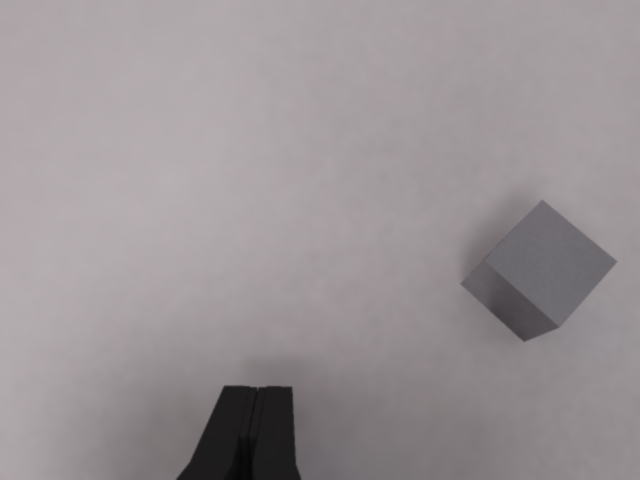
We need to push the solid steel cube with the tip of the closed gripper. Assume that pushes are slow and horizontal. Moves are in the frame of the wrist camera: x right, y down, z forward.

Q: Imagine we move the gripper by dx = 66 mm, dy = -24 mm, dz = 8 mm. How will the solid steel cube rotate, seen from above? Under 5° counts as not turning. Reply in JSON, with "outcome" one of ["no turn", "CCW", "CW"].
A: {"outcome": "CCW"}

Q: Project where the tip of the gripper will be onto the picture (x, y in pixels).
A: (532, 311)

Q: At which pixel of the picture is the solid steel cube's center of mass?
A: (532, 273)

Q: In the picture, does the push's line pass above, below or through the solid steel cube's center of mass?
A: Below it
